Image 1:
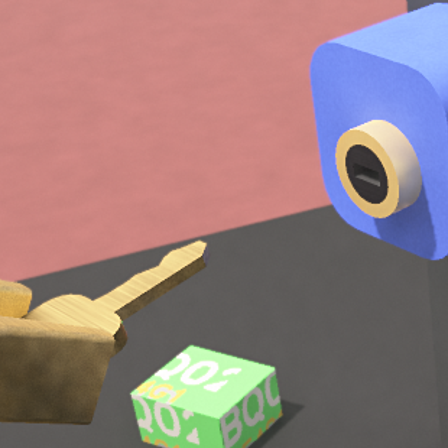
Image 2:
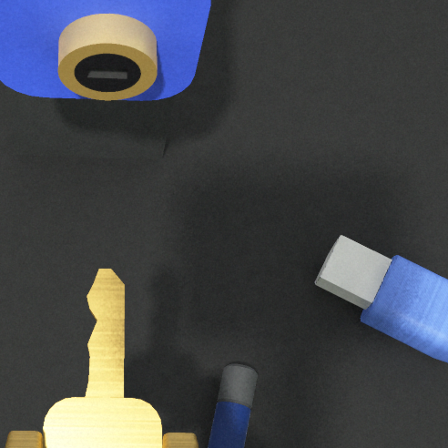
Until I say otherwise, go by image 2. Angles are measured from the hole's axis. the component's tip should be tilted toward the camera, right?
no
